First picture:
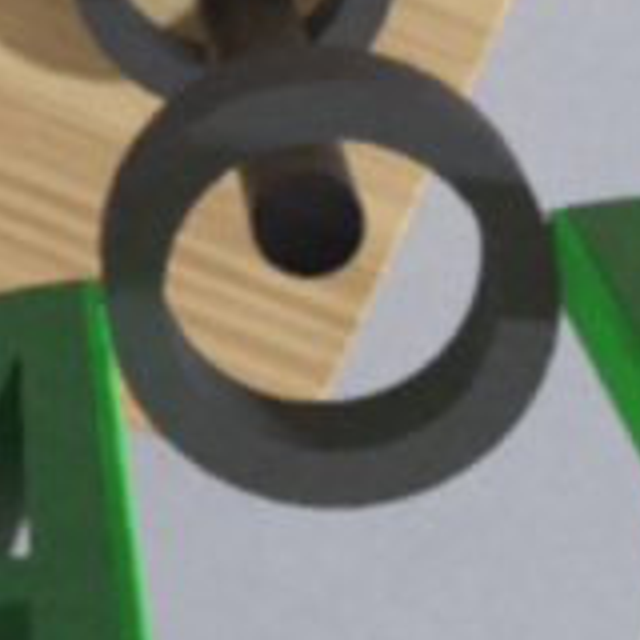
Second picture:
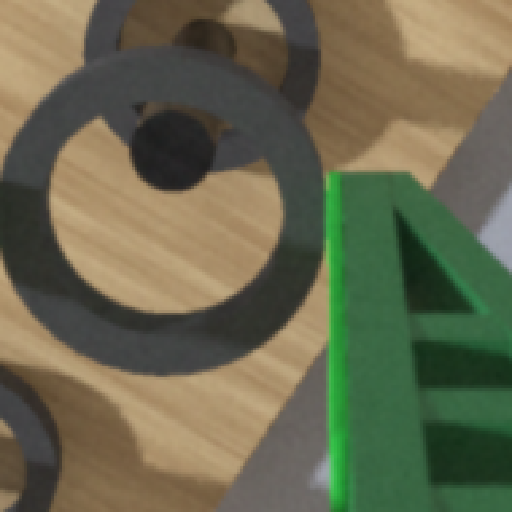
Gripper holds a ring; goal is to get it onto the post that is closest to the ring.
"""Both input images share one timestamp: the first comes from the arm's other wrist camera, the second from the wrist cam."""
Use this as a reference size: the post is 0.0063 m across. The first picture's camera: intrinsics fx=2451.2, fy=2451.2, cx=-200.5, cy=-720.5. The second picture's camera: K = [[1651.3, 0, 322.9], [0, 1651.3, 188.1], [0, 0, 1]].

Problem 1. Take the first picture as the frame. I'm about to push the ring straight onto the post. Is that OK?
Yes. It's lined up and straight, so push it straight on.
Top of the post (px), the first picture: (308, 225)
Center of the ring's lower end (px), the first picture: (318, 251)
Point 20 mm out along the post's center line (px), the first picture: (369, 441)
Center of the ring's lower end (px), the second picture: (166, 202)
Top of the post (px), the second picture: (172, 152)
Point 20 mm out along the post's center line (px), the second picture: (147, 230)
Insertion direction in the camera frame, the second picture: [-0.01, -0.26, 0.96]
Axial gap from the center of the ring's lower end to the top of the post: 6.5 mm
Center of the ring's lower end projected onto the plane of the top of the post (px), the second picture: (173, 178)
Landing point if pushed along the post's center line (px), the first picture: (300, 190)
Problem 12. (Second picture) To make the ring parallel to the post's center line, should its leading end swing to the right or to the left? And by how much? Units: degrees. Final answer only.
0°
